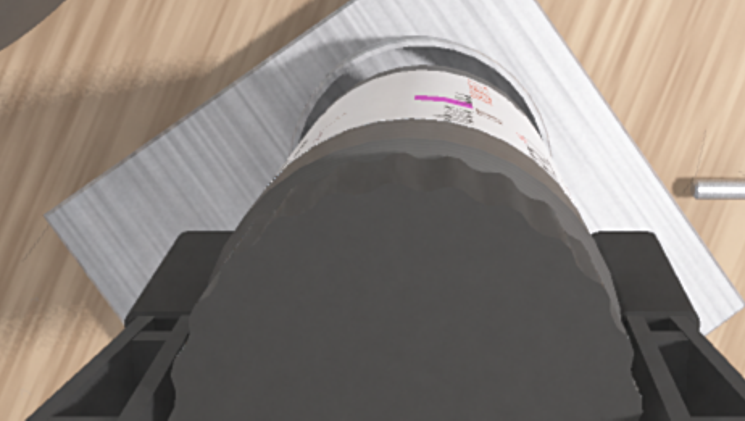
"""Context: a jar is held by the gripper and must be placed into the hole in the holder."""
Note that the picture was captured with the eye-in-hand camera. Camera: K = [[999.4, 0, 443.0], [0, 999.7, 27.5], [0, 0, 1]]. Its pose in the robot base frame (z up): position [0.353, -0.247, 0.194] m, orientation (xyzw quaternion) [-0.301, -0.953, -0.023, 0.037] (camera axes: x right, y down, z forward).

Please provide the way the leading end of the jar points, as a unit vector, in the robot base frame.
[-0.10, 0.01, -1.00]
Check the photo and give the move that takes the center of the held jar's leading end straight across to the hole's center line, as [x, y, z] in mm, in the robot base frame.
[-0.8, -0.8, 0.0]
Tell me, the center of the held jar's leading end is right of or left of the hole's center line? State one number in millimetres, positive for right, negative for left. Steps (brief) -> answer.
Leading end at (424, 188), hole at (421, 171)
Gap along the axis ≈ 9.9 mm
Pushed straight in, it lands at (420, 177)
Its miss has a component of 1.0 px left
Scale that way ≈ 6.0 px/mm
Offset = 1.0 / 6.0 = 0.2 mm
Final answer: -0.2
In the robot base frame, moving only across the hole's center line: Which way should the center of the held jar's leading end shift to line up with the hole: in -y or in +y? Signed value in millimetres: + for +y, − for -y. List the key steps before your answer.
Move right ≈ 0.2 mm, along [-0.82, 0.57, 0.00]
Move down in the image ≈ -1.1 mm, along [0.57, 0.82, 0.00]
y: 0.2 × 0.57 + -1.1 × 0.82 = -0.8 mm
Final answer: -0.8
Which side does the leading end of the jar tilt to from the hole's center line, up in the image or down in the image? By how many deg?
Up, 3 degrees
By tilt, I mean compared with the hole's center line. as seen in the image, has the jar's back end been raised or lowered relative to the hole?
it's been lowered.
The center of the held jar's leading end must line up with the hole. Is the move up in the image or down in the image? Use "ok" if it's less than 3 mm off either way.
ok
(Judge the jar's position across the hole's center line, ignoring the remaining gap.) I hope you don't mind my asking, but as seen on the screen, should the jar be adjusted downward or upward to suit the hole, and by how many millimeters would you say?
Upward, 1.1 mm
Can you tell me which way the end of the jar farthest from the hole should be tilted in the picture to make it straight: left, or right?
Right
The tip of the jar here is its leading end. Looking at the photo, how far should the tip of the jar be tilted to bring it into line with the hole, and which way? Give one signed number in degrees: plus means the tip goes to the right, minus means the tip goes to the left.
-5°
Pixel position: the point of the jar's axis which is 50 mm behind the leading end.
(415, 297)
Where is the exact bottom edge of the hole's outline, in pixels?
(421, 295)
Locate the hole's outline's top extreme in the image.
(421, 45)
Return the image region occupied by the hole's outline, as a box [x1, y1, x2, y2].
[295, 45, 545, 296]
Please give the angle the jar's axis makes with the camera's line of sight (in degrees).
13 degrees
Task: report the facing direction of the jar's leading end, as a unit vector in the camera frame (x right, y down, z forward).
[0.00, -0.07, 1.00]
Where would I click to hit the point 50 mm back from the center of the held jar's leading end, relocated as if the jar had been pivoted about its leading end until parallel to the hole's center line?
(455, 273)
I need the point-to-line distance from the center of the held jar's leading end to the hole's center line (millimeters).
1.1 mm
